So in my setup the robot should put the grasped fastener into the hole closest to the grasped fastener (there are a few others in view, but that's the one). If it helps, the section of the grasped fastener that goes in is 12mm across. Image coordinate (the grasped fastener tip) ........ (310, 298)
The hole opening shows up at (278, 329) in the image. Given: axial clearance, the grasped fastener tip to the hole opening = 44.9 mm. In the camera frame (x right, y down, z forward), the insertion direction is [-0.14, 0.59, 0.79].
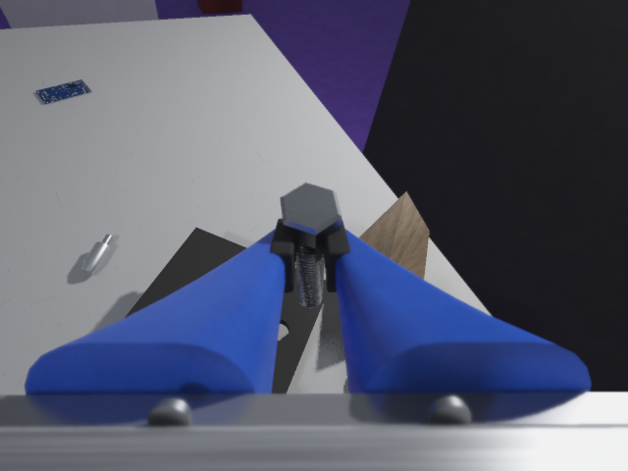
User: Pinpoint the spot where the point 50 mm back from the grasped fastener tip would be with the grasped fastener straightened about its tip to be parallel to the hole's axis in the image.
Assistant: (326, 240)
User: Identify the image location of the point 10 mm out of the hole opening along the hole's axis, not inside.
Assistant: (279, 323)
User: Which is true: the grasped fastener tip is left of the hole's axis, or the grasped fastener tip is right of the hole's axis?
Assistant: right
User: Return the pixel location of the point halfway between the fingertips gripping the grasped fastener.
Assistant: (310, 234)
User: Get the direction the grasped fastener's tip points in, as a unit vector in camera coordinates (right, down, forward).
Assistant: [-0.01, 0.54, 0.84]
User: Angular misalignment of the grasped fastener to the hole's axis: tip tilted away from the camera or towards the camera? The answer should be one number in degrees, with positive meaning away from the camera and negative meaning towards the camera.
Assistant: 5.2
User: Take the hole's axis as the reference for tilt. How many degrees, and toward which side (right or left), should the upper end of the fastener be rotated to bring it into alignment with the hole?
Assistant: 6.5° to the right
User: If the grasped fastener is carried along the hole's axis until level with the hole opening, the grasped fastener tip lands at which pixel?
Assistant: (300, 331)
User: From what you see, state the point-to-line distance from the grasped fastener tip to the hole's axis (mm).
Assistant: 13.4 mm
